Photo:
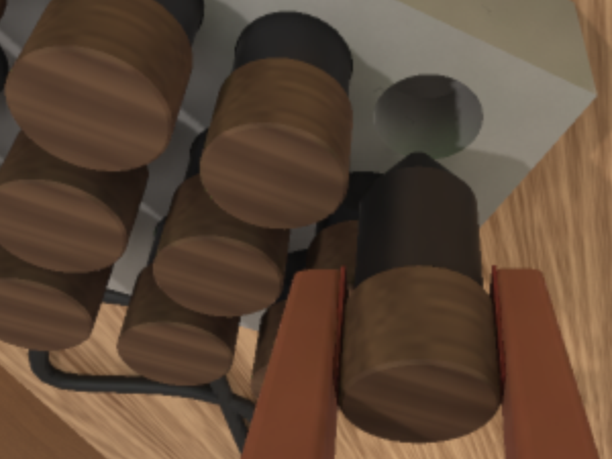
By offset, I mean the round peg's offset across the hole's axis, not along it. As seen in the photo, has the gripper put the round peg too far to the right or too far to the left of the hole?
It has put it too far to the left.

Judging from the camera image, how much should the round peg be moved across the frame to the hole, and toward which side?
1.9 mm toward the right
